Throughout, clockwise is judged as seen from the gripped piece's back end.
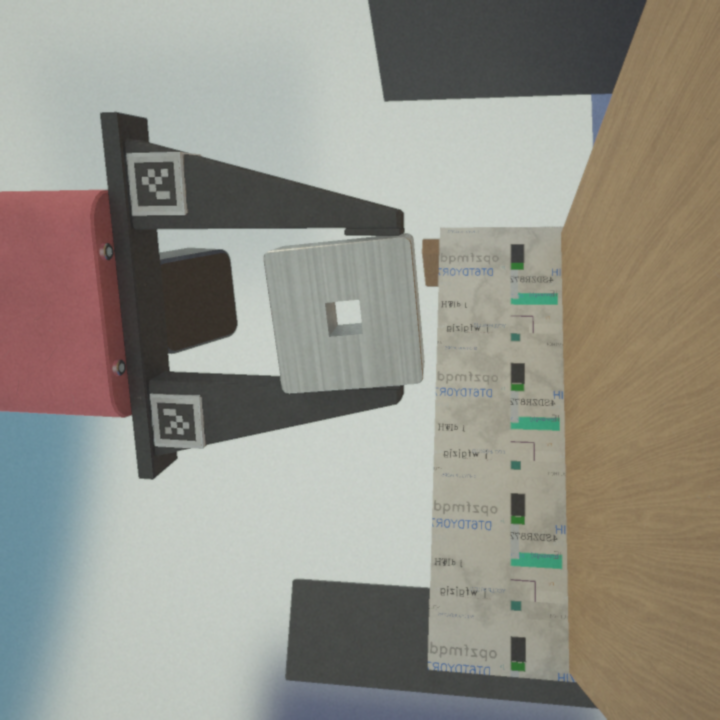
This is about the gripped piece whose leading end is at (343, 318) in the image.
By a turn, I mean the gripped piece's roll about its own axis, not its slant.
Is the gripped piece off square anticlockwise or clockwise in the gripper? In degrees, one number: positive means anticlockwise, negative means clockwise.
-5
